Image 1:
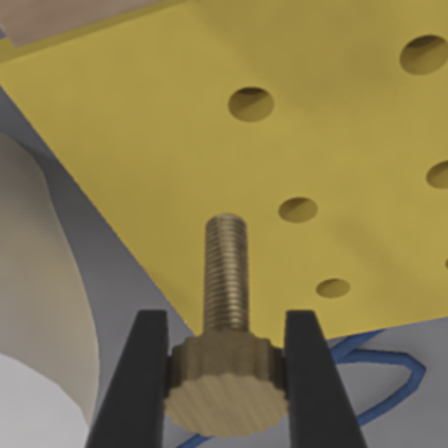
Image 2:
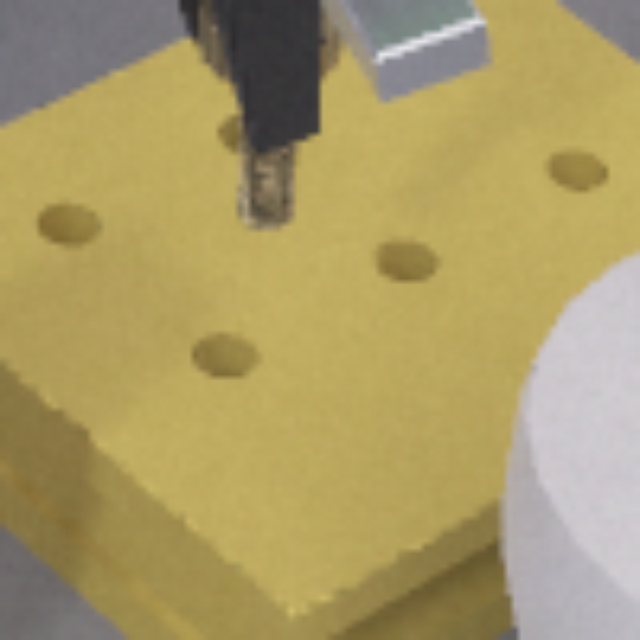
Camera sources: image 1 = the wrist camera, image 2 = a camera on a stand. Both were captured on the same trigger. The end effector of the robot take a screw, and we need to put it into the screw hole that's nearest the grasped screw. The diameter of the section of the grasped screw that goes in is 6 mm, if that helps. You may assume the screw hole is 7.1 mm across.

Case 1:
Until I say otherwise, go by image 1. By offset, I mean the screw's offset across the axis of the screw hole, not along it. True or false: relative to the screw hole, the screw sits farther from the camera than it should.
True
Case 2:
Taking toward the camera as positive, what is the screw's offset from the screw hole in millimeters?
-0.8 mm
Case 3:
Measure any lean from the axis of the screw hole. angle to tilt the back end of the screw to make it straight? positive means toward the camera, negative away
-4°
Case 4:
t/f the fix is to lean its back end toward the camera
false
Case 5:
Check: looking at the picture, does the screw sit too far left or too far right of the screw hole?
Too far left
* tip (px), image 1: [226, 227]
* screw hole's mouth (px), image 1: [251, 104]
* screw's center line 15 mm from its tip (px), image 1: [226, 314]
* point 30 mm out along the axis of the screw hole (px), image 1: [256, 263]
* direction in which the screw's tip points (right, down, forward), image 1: [0.00, -0.79, 0.61]
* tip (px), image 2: [266, 213]
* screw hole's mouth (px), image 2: [225, 356]
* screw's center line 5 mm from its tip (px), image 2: [267, 177]
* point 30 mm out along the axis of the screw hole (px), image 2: [251, 140]
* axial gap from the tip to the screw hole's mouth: 2.31 cm
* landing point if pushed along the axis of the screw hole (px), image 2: [245, 378]
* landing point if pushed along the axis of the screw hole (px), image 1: [225, 109]
